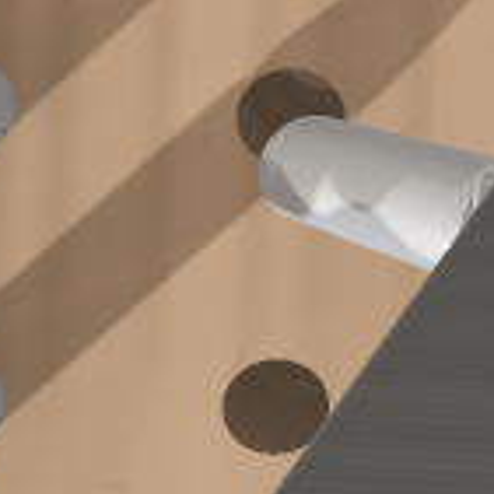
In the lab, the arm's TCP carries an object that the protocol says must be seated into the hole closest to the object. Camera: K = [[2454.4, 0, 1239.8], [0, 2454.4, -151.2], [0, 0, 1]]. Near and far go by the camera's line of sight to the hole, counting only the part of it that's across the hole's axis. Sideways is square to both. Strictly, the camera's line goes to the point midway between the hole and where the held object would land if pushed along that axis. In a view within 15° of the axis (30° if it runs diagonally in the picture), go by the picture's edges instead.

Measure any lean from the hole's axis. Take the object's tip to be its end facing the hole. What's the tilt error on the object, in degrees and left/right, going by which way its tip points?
16° left
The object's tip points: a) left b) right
a
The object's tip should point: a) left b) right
b
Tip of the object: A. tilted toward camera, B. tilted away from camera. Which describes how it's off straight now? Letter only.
B
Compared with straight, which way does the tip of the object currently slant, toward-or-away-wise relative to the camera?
Away from the camera
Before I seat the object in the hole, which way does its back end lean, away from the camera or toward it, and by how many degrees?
Toward the camera, by 20 degrees.
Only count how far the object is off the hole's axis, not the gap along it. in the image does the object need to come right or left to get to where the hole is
left
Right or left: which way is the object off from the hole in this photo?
It's off to the right.
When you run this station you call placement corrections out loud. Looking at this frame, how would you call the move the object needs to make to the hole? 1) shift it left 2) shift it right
1
